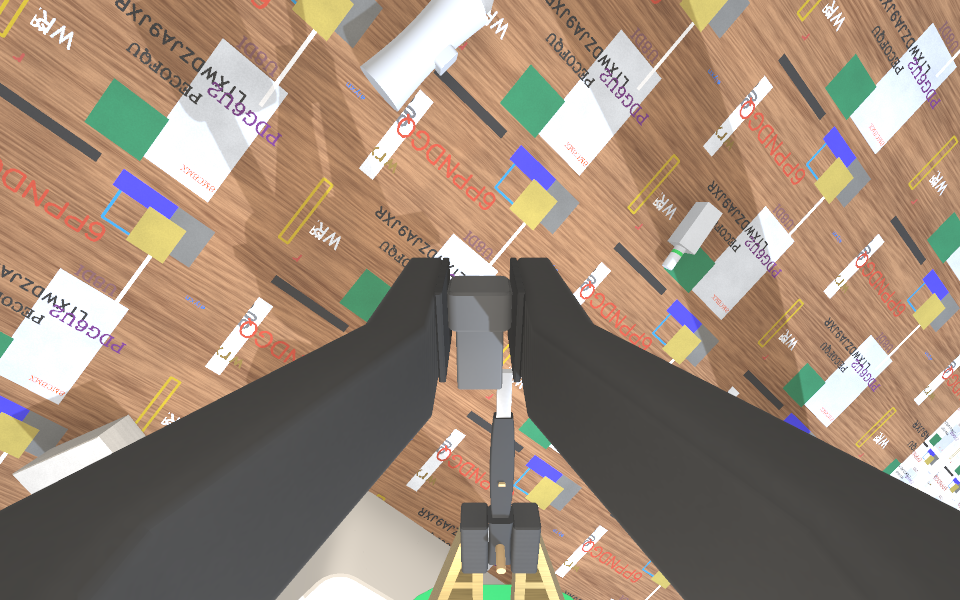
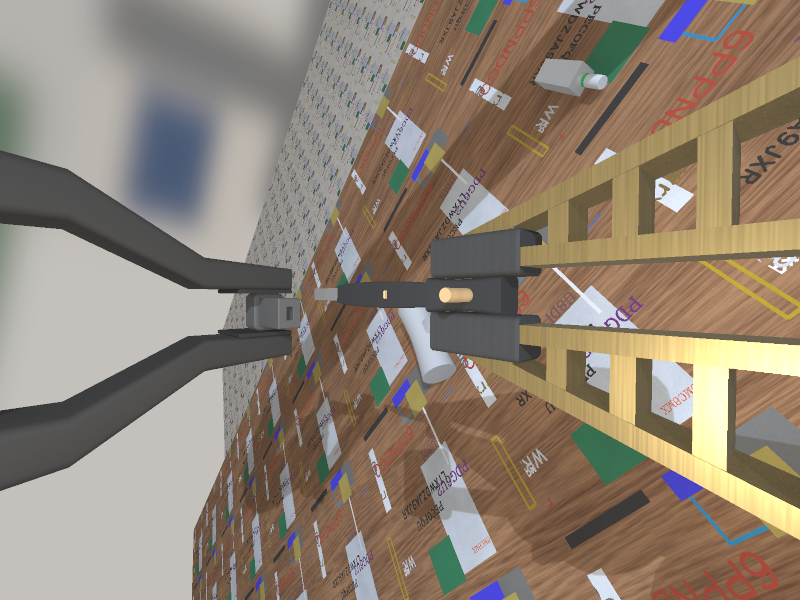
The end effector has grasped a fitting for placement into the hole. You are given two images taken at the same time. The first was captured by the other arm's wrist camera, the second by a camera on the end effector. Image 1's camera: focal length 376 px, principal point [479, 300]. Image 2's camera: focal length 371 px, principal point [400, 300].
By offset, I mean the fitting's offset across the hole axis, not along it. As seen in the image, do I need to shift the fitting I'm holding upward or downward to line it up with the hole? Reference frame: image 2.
downward
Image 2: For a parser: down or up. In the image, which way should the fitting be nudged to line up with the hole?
down
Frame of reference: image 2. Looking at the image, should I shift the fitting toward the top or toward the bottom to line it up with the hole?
Shift it toward the bottom of the image.
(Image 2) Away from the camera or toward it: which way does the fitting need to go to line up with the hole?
toward
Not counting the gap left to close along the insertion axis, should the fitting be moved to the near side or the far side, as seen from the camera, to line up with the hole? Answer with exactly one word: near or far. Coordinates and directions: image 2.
near
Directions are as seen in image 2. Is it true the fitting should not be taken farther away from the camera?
Yes
